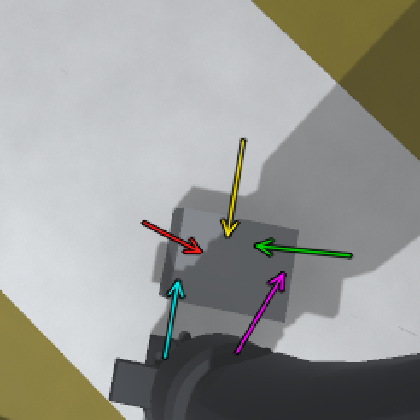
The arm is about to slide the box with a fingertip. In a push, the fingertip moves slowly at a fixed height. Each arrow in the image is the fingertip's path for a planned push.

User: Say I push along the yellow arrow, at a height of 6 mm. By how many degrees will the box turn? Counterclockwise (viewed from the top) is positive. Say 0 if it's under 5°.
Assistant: 0
